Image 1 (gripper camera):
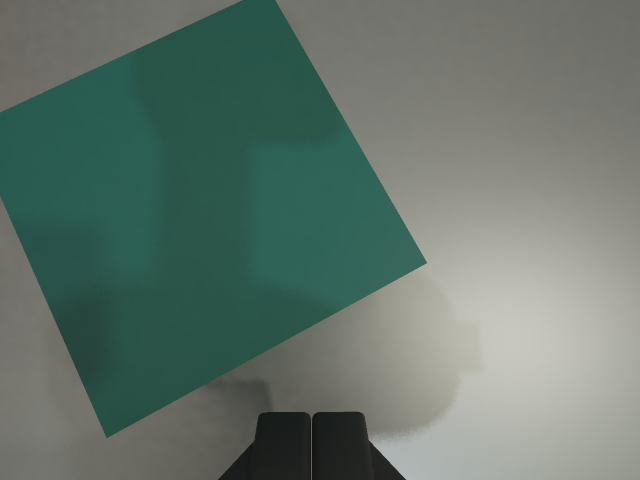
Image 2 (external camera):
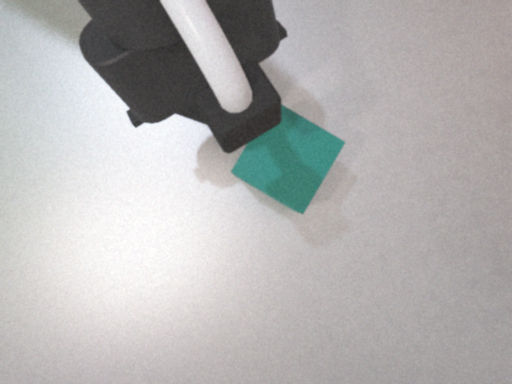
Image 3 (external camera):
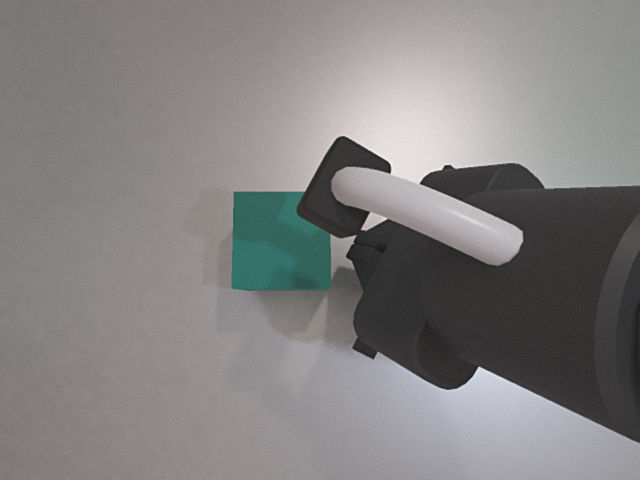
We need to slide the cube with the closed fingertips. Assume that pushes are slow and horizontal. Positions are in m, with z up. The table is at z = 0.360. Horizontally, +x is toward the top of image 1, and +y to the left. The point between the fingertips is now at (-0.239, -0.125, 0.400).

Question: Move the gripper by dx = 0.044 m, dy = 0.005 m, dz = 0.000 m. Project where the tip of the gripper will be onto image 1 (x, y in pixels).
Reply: (290, 231)

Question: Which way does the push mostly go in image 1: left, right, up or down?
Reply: up

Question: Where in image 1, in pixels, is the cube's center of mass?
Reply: (225, 227)

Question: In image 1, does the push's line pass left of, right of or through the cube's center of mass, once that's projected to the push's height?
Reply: Right of it

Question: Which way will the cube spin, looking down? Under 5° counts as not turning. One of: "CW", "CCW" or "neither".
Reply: CCW

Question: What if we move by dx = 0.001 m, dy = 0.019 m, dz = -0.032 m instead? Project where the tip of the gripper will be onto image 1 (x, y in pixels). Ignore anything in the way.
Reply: (240, 413)
